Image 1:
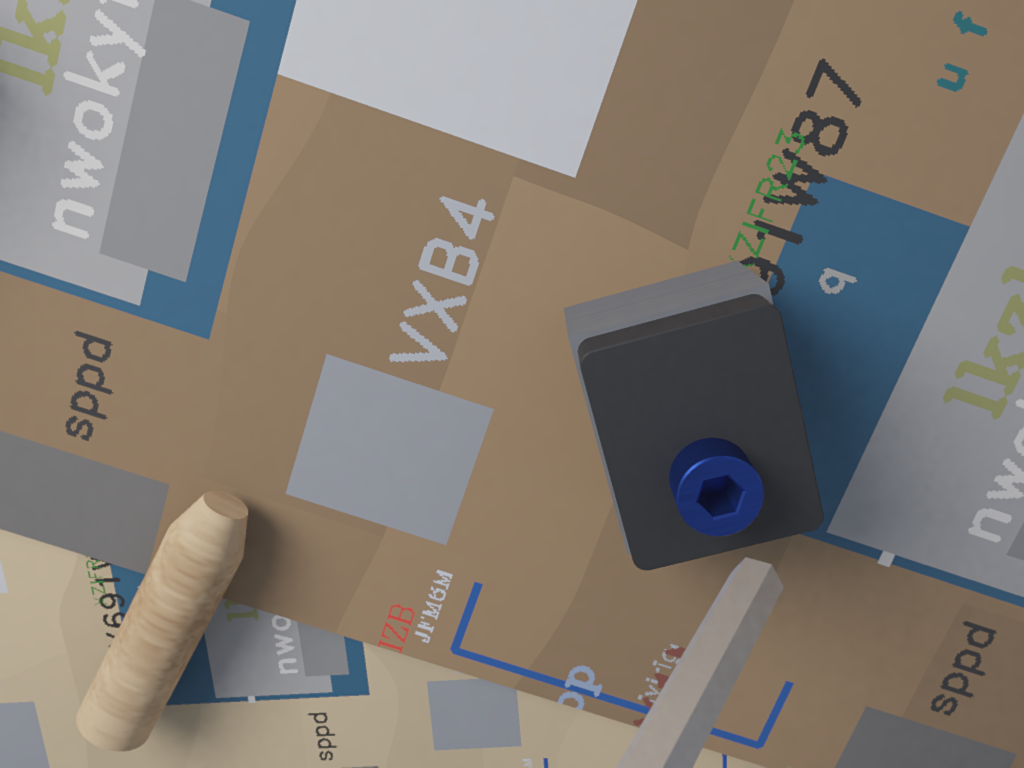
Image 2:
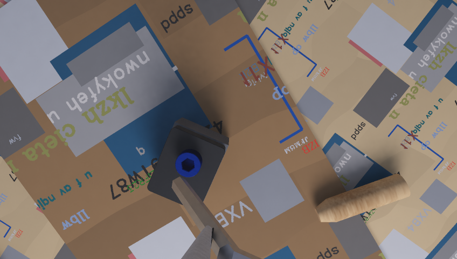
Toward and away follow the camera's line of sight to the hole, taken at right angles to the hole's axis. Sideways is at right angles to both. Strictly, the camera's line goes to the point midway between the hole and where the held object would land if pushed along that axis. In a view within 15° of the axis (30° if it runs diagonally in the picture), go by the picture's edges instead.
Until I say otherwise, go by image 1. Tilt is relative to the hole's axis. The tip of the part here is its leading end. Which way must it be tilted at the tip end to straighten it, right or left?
left

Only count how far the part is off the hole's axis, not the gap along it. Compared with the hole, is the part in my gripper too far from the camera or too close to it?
It's too close to the camera.

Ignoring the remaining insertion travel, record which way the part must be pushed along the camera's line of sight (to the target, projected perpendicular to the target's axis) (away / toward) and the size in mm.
Away, 0.7 mm

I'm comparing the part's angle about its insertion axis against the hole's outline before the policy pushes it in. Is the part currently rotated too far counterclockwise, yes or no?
No.

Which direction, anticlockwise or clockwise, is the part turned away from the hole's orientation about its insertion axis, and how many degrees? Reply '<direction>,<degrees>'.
clockwise,16
